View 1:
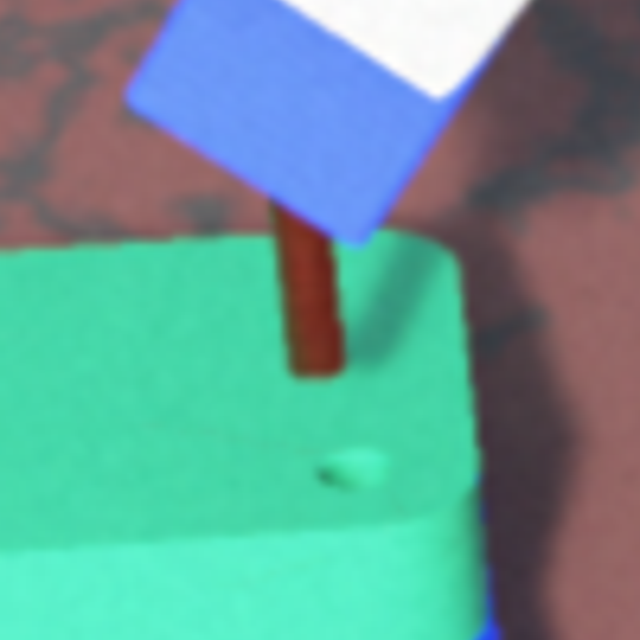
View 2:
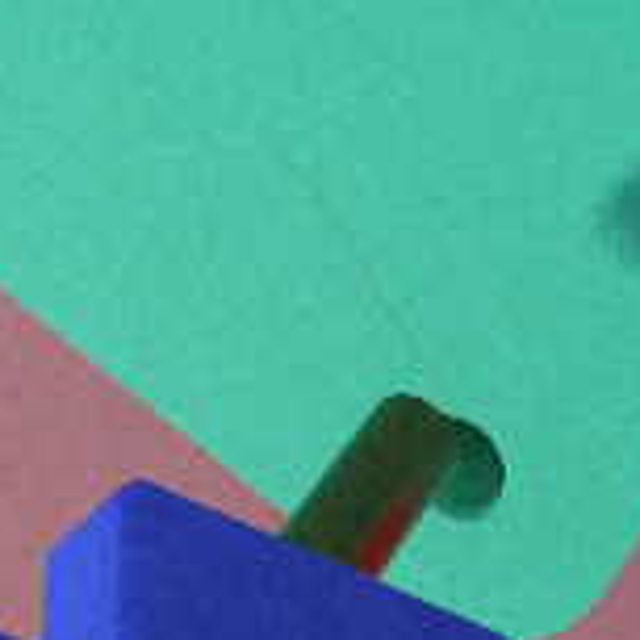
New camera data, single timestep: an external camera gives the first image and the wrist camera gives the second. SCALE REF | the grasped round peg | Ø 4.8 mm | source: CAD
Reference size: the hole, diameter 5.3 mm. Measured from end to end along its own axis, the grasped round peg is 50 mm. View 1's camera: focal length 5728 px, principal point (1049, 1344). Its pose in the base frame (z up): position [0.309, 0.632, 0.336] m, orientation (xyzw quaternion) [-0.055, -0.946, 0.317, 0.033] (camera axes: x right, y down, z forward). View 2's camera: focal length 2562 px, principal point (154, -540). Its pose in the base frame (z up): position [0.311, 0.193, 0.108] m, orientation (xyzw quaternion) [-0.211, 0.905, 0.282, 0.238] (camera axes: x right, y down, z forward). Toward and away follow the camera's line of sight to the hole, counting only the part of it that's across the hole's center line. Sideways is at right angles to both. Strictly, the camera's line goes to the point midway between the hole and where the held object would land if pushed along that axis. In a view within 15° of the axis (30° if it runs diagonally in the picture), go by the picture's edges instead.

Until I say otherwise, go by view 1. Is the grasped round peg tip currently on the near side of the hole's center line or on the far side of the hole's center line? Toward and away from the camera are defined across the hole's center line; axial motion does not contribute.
Far side
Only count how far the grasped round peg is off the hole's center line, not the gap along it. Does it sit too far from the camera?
Yes.
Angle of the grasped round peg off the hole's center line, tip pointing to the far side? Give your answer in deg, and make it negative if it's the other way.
1
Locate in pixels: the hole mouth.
(354, 469)
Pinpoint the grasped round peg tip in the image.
(316, 366)
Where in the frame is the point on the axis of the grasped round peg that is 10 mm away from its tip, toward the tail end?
(304, 249)
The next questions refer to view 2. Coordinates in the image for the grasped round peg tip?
(413, 439)
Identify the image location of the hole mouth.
(454, 466)
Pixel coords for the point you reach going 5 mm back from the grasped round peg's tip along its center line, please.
(373, 494)
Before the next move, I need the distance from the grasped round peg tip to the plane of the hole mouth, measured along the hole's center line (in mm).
6.5 mm
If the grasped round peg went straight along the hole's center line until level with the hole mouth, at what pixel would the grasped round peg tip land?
(460, 374)
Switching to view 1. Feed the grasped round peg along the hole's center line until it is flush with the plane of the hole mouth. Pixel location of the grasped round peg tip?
(324, 442)
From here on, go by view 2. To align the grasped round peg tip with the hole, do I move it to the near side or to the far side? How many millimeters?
Far side, 4.8 mm
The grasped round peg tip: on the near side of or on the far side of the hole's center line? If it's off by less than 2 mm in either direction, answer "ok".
Near side
